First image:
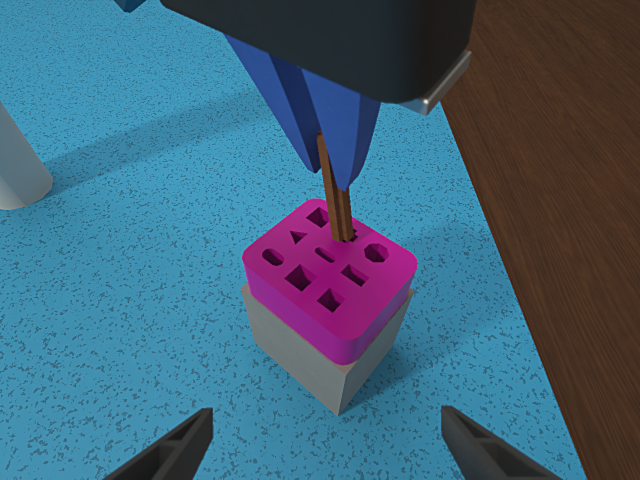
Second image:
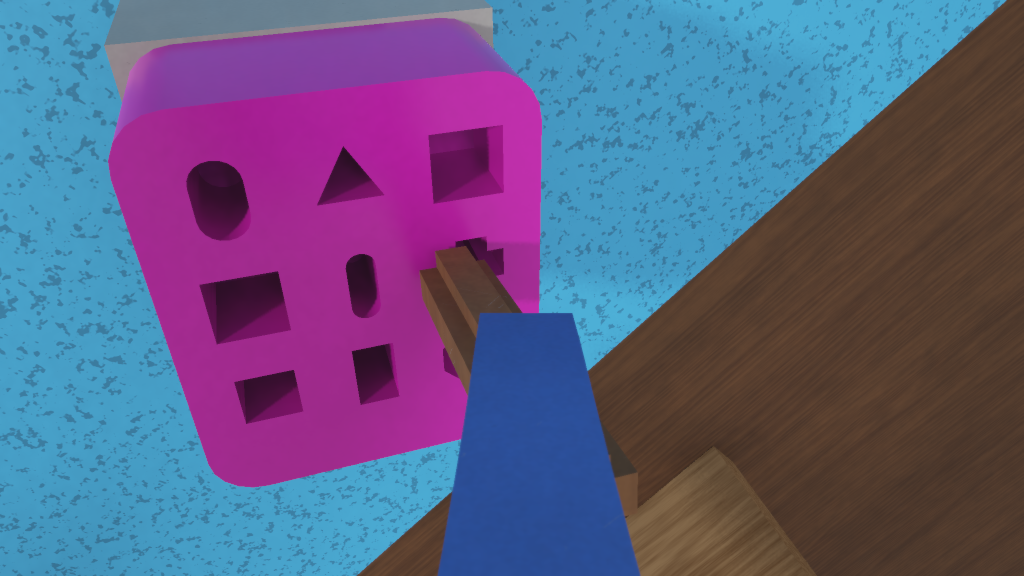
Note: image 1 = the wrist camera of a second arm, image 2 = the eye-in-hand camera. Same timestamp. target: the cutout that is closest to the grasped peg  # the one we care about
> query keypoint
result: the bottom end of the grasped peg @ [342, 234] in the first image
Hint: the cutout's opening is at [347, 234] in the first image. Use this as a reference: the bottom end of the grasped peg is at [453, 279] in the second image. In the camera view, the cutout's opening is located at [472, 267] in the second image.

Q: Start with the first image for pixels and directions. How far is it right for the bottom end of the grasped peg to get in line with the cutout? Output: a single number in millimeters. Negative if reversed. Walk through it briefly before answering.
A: Tip at [342, 234], cutout at [347, 234]
Gap along the axis ≈ 3.7 mm
Pushed straight in, it lands at [342, 238]
Its miss has a component of 4.7 px left
Scale that way ≈ 1.53 px/mm
Offset = 4.7 / 1.53 = 3.1 mm
=> +3.1

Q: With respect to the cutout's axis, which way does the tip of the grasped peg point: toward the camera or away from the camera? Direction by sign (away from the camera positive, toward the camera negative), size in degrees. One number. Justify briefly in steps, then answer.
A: Tip at [342, 234]
30 mm back along its center line: [337, 197]
If it were straight, that would be at [345, 201]
The difference has a component of 3.2 px away from the camera
At about 1.19 px/mm, that's 3.2 / 1.19 = 2.7 mm
Its back end leans asin(2.7 / 30) = 5° that way, so its tip points toward the camera
=> -5

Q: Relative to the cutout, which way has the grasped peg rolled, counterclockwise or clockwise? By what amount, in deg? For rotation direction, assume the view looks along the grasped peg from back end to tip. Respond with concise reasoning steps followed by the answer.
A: Across its tip, its midline runs from [334, 230] to [350, 238]
Matched to the cutout, that would run from [334, 230] to [350, 238]
So it's rolled about 0°
=> 0°

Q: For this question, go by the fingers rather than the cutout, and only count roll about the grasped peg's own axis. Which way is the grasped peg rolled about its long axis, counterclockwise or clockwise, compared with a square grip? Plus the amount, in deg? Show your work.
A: Across its tip, its midline runs from [334, 230] to [350, 238]
Square in the fingers, that would run from [334, 230] to [350, 238]
So it's rolled about 0°
=> 0°

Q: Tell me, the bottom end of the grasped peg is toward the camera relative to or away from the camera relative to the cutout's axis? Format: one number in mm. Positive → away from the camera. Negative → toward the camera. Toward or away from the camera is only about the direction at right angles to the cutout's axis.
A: -3.9
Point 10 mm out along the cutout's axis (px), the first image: [348, 224]
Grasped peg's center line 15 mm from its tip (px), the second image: [471, 309]
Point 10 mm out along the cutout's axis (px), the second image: [485, 293]
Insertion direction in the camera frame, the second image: [-0.31, -0.54, 0.78]
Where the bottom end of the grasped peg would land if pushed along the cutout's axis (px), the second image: [449, 269]
